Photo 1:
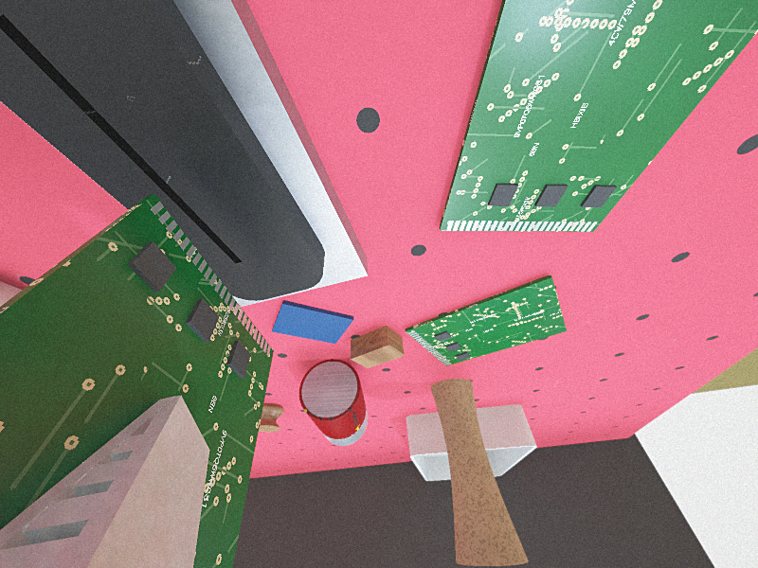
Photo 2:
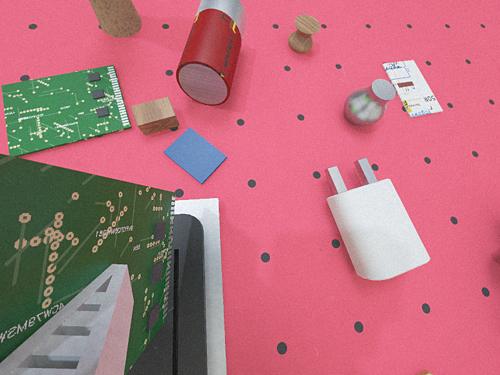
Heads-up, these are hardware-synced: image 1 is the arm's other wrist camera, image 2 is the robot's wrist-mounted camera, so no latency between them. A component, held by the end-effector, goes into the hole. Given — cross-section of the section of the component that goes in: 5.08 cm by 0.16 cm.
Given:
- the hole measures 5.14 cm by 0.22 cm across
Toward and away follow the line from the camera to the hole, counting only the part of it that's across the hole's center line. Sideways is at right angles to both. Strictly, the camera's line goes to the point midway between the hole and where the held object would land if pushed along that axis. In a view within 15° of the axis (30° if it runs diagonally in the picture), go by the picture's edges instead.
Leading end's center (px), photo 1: (225, 291)
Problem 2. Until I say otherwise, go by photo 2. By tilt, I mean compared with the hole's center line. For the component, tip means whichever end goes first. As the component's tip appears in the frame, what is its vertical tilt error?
Tip tilted up
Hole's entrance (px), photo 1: (157, 180)
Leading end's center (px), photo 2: (169, 252)
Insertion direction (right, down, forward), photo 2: [-0.11, 0.26, 0.96]
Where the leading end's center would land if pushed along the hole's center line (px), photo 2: (176, 250)
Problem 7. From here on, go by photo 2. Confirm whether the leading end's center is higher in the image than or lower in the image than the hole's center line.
Higher
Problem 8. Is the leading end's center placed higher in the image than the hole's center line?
Yes
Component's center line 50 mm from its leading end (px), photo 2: (25, 337)
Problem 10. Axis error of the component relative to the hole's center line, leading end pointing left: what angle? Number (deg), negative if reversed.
-6.6
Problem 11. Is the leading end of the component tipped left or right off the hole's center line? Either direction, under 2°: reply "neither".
Right
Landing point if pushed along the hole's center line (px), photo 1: (237, 260)
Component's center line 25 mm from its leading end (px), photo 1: (185, 382)
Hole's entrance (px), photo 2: (175, 310)
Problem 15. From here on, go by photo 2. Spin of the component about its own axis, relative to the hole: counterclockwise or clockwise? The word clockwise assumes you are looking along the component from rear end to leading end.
Clockwise
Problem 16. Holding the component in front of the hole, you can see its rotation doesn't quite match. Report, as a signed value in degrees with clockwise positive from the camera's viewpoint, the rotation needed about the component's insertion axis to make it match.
-6.0 degrees
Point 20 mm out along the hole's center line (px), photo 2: (160, 333)
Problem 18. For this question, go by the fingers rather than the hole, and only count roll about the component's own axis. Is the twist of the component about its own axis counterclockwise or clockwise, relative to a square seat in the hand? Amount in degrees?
Counterclockwise, 0.3°
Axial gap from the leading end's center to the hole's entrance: 11 mm
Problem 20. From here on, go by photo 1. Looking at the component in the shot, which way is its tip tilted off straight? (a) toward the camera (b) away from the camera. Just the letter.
b
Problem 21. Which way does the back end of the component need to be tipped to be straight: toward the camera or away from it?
The back end needs to be tipped away from the camera.
